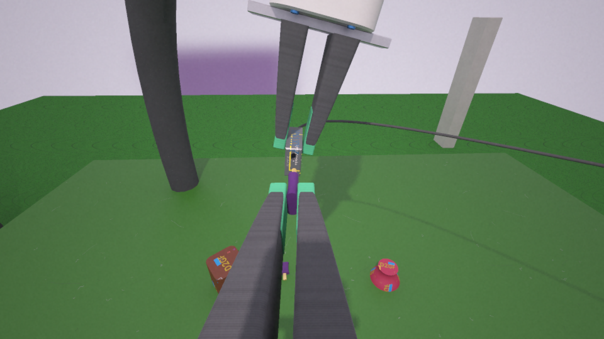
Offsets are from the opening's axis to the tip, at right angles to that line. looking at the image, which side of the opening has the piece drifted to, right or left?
right
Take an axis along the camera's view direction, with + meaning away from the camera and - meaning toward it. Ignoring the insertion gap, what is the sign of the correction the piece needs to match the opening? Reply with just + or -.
+
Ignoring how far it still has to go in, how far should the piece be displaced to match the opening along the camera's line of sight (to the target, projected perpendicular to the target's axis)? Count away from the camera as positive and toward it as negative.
+2.1 mm
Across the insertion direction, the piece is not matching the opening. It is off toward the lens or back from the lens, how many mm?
Toward the lens, 2.1 mm.
